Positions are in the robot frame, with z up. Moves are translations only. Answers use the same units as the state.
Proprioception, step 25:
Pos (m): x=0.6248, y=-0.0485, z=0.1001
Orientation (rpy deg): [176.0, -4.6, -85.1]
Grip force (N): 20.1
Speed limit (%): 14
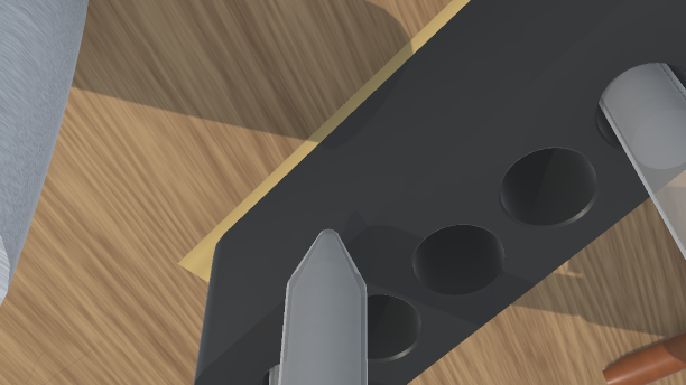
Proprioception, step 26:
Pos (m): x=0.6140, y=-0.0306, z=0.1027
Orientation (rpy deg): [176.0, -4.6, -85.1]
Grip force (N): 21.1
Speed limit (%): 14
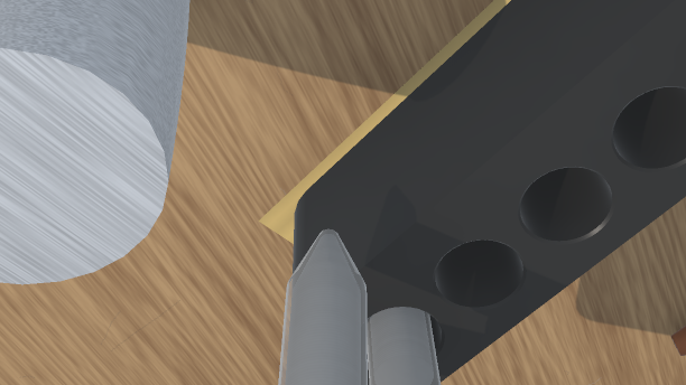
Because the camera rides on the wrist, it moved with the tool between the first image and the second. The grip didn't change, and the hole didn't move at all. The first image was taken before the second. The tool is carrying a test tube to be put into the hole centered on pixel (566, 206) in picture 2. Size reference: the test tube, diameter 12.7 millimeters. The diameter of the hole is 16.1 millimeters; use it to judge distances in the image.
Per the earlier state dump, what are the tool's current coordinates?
x=0.6140, y=-0.0306, z=0.1027
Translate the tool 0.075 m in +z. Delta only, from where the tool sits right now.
x=0.0000, y=0.0000, z=0.0750
